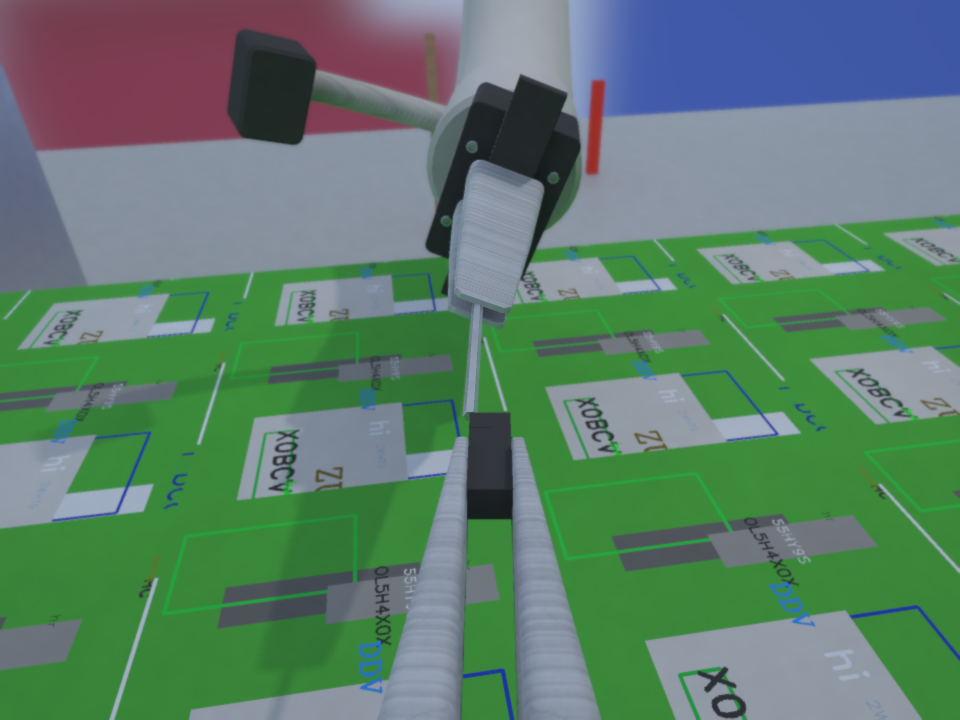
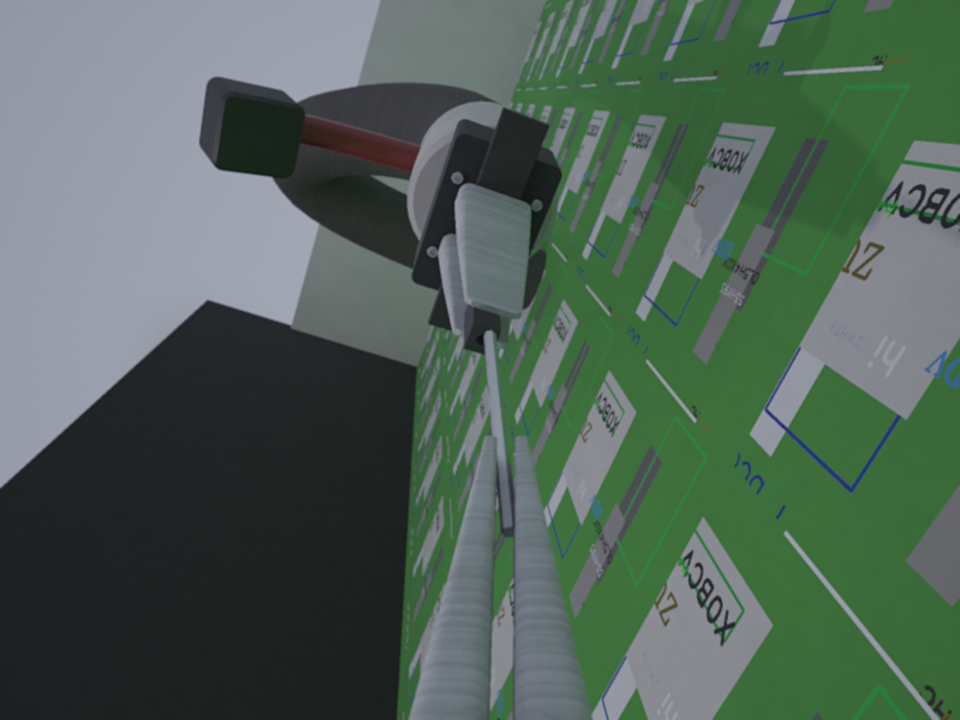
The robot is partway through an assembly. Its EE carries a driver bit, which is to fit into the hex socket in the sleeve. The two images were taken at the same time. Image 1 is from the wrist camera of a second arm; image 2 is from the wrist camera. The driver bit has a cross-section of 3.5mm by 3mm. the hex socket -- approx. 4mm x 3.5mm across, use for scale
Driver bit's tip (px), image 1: (469, 416)
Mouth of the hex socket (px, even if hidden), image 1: (489, 427)
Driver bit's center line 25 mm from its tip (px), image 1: (473, 360)
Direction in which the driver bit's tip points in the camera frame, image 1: [-0.03, 0.53, -0.85]
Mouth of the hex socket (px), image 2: (482, 340)
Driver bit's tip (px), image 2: (489, 335)
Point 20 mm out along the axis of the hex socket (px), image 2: (482, 375)
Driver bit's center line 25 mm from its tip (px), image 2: (494, 383)
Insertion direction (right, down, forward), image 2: [-0.01, -0.51, 0.86]
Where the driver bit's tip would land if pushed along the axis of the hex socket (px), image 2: (489, 327)
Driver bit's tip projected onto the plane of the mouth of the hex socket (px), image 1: (469, 429)
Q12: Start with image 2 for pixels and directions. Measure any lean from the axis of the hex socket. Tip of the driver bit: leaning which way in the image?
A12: Left
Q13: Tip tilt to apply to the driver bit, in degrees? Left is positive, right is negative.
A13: -2°
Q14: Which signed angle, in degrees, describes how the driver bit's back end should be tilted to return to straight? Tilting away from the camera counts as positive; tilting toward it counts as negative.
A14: -2°
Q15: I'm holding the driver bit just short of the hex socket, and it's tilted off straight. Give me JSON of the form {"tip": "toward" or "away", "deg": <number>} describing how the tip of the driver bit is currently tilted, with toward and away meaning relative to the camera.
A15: {"tip": "toward", "deg": 2}
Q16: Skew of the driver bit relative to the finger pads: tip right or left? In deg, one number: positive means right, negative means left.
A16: -5
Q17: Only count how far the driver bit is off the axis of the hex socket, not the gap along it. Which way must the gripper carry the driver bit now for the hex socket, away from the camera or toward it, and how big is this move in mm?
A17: Away from the camera, 4.2 mm.
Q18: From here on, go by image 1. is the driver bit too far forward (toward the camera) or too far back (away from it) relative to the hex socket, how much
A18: too far back, 0.7 mm
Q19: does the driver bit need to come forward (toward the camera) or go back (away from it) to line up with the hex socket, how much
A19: forward, 0.7 mm
